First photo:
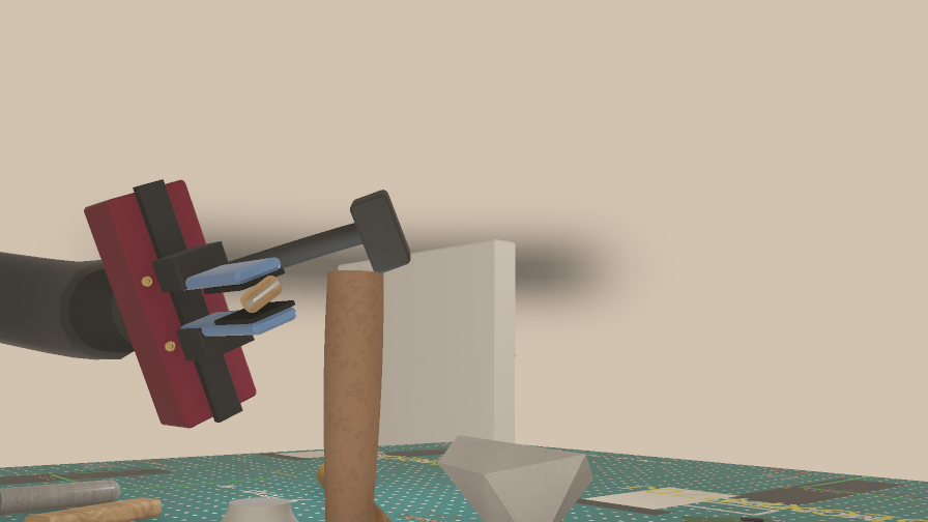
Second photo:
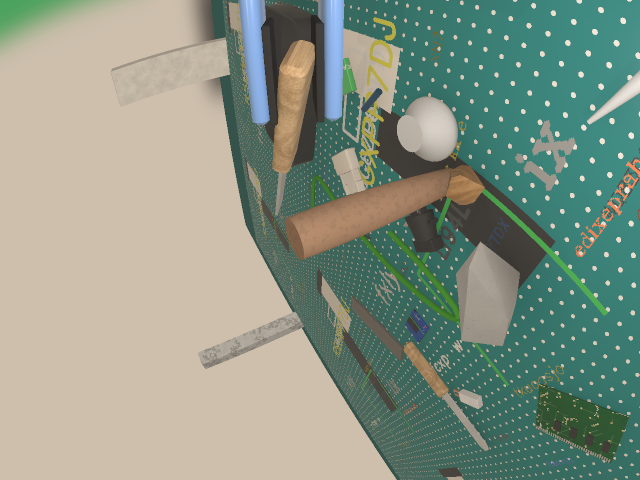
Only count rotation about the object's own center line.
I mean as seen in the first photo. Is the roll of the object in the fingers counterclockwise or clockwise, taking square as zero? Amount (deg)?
20° counterclockwise
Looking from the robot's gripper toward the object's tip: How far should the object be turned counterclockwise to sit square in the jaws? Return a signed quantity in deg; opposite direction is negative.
20
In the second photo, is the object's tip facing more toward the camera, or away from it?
away
